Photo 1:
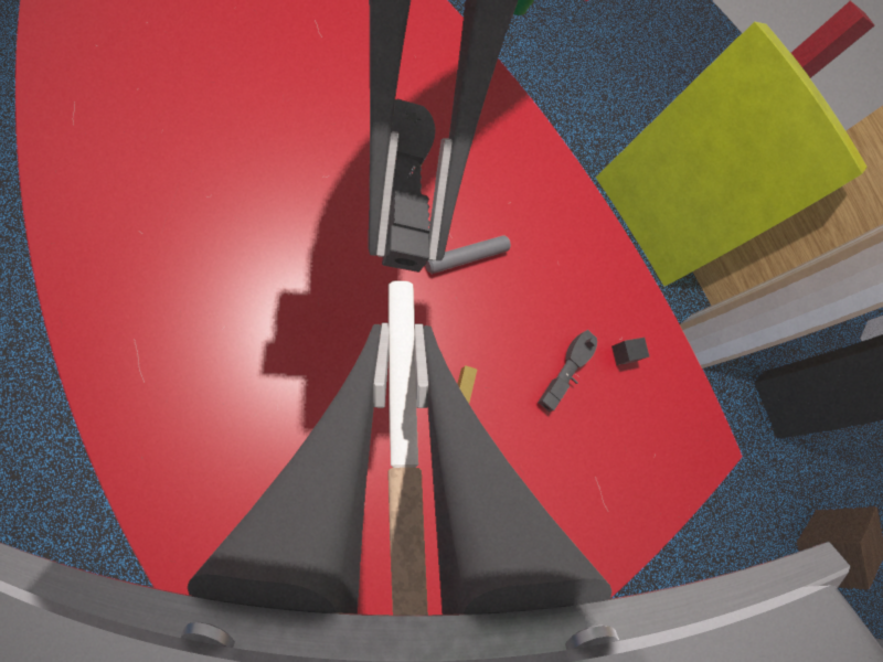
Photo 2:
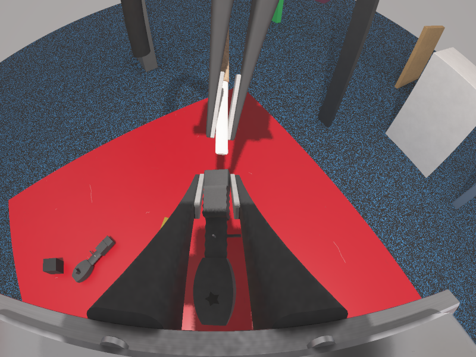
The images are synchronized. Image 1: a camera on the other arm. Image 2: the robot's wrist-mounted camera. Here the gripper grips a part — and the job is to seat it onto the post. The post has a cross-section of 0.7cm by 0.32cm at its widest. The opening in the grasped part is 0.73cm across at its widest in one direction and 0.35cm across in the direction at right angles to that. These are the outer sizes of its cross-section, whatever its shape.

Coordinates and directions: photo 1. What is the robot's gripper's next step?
Twist the part 17° clockwise, as seen from its rear end. Shift the part 0.15 cm left and 0.35 cm closer to the camera. Then slide it straight on.
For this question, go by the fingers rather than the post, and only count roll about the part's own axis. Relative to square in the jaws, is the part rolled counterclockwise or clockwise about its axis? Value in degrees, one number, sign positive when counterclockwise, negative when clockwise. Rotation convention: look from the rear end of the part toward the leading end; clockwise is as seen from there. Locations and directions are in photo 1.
11
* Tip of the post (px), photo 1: (401, 282)
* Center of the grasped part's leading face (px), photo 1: (405, 262)
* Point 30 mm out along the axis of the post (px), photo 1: (400, 205)
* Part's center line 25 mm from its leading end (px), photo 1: (406, 202)
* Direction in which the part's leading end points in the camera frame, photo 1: [0.03, 0.90, -0.43]
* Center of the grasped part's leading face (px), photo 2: (217, 172)
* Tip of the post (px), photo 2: (221, 154)
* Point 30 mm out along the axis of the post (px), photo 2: (221, 207)
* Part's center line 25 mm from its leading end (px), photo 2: (216, 218)
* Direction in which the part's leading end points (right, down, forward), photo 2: [0.00, -0.93, 0.37]
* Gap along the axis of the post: 0.97 cm
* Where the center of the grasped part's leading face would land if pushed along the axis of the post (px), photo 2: (217, 156)
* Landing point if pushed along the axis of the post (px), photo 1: (406, 288)
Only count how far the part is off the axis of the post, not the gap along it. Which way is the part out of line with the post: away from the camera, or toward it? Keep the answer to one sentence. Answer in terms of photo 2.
It is out of line away from the camera.
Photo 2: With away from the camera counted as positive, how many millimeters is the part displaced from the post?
3.2 mm
